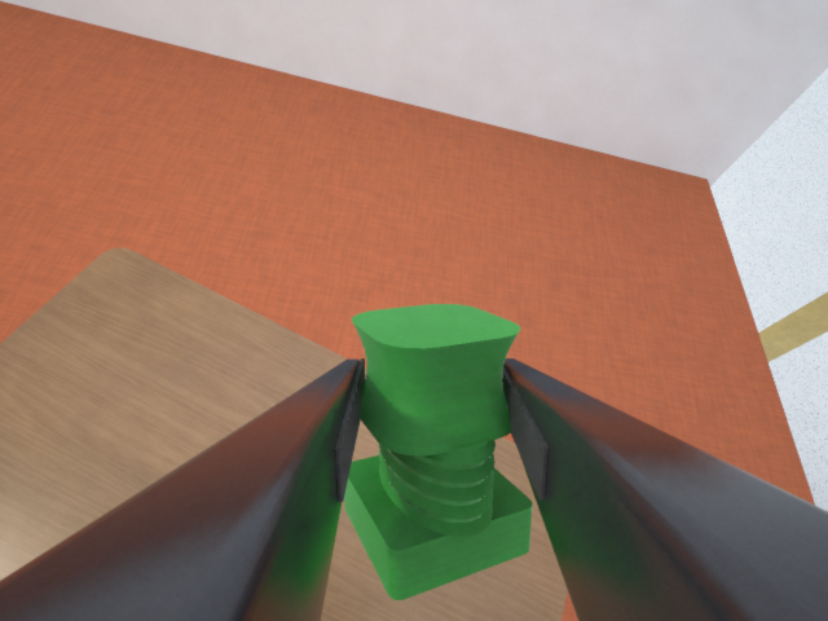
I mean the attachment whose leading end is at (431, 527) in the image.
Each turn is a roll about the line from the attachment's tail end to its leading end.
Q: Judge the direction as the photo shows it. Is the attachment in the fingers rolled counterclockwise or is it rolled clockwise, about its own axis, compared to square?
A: counterclockwise

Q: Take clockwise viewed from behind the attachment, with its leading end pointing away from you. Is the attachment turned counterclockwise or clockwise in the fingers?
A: counterclockwise
